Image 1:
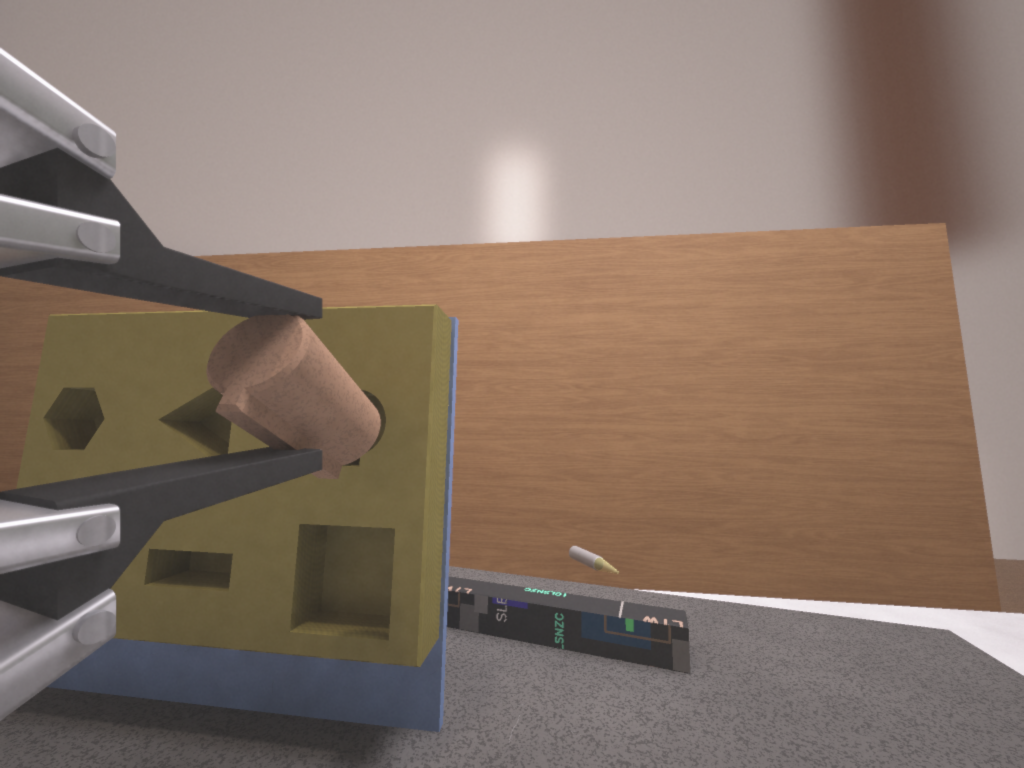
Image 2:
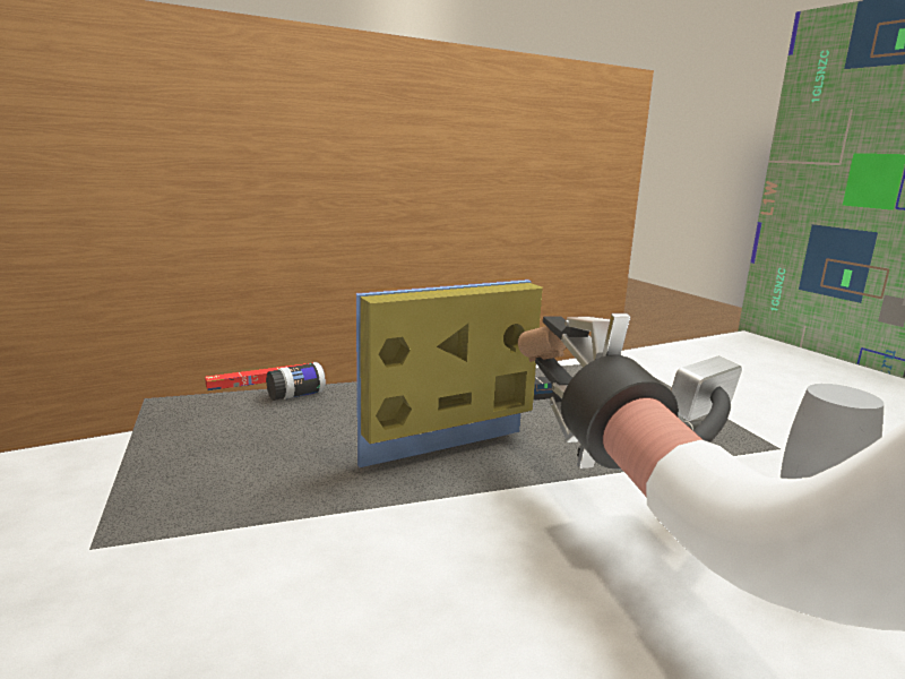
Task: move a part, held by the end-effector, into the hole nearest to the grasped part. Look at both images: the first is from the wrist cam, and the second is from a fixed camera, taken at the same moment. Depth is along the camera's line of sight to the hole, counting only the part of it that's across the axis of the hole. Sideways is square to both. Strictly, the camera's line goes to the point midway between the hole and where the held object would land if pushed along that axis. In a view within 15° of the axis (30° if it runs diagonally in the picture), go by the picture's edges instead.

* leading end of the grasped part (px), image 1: (345, 432)
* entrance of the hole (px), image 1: (354, 422)
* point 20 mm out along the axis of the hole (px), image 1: (323, 419)
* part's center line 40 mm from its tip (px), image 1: (274, 365)
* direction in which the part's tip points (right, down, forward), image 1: [0.11, 0.53, 0.84]
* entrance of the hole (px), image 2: (514, 336)
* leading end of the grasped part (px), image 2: (528, 344)
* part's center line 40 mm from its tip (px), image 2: (553, 338)
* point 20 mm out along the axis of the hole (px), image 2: (526, 342)
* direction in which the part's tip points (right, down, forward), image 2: [-0.46, 0.14, 0.87]
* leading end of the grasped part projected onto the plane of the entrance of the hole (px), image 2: (518, 339)
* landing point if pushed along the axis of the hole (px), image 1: (368, 433)
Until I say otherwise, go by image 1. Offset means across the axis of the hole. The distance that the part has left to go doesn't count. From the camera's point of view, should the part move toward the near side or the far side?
Toward the far side.
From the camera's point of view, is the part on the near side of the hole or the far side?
The near side.
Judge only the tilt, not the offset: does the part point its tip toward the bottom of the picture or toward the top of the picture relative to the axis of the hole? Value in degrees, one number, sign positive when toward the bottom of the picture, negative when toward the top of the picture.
+23.9
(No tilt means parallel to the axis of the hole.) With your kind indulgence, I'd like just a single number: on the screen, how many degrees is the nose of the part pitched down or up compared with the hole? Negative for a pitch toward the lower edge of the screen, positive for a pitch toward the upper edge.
-23.9°
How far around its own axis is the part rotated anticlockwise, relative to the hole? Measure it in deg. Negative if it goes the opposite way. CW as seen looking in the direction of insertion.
0.0
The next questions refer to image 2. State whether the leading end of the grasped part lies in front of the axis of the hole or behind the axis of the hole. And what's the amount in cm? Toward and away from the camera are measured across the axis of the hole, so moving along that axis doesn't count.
behind, 0.72 cm
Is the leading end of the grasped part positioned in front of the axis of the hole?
no
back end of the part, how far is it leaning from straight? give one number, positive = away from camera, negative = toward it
-11.4°
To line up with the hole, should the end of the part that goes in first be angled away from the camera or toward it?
toward
